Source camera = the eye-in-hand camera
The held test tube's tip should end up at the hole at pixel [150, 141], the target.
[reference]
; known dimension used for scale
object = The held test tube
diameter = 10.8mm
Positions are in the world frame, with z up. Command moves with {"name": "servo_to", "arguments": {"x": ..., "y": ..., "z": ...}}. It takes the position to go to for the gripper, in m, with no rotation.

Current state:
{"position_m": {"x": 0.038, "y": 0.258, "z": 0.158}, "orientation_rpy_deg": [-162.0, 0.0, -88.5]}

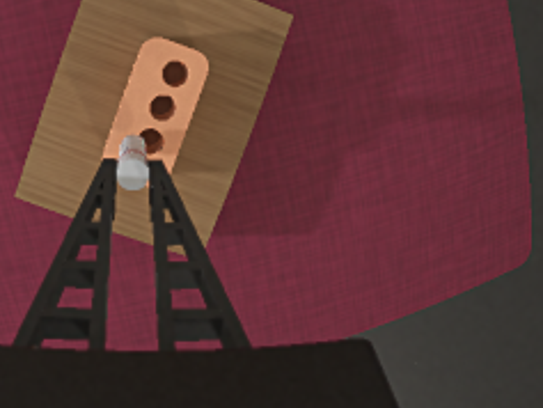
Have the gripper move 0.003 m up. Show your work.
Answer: Now at {"x": 0.038, "y": 0.258, "z": 0.158}
Move by {"x": 0.000, "y": 0.000, "z": 0.003}
x: 0.038 + 0.000 = 0.038
y: 0.258 + 0.000 = 0.258
z: 0.158 + 0.003 = 0.161
=> {"name": "servo_to", "arguments": {"x": 0.038, "y": 0.258, "z": 0.161}}
